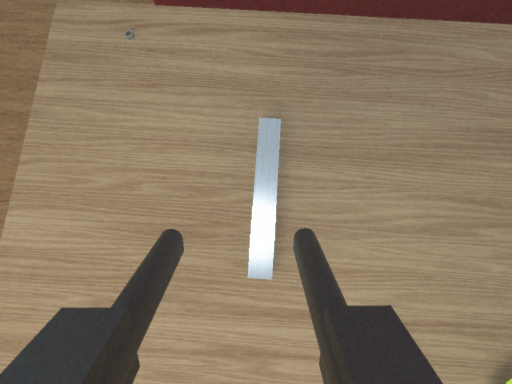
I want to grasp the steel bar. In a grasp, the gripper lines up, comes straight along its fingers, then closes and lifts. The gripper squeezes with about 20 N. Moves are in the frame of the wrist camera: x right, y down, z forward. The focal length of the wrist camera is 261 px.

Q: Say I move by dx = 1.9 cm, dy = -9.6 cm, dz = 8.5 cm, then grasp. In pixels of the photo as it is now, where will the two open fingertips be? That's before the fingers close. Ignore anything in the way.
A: (228, 125) and (300, 125)

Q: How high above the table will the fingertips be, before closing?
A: 4.6 cm

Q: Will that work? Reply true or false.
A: false
